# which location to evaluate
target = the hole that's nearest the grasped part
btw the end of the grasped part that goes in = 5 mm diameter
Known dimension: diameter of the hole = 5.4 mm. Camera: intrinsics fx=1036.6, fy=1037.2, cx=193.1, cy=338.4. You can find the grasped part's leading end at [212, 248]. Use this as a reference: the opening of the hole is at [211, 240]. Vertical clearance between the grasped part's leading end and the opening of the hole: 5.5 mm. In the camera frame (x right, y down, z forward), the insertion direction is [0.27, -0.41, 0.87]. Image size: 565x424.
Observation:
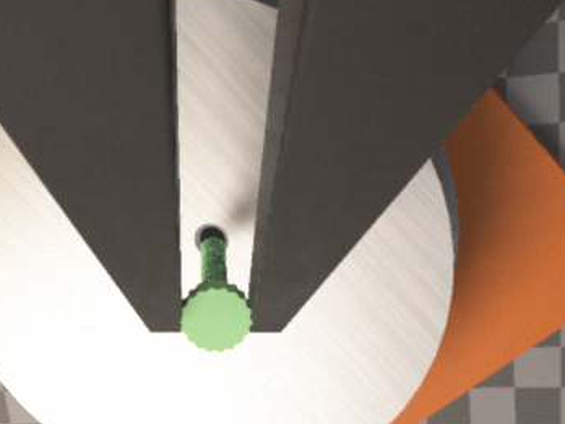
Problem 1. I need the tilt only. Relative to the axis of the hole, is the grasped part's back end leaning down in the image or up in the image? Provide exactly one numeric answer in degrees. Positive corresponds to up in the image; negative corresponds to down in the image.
-1.9
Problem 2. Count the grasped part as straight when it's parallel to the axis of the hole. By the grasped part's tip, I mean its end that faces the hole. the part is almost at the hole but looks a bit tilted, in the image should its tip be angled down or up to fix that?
its tip should be angled down.
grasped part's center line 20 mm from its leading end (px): [214, 291]
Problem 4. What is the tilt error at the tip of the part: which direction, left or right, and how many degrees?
Left, 15.6°
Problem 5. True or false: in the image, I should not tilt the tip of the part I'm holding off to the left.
True
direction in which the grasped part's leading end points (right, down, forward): [0.00, -0.45, 0.89]
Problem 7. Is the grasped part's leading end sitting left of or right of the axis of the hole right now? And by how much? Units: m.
0.002 m right
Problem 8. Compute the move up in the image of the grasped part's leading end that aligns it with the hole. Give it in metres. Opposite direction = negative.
0.000
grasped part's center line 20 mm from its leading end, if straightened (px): [184, 286]
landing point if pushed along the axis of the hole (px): [220, 239]
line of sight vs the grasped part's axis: 22.1°
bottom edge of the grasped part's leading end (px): [212, 260]
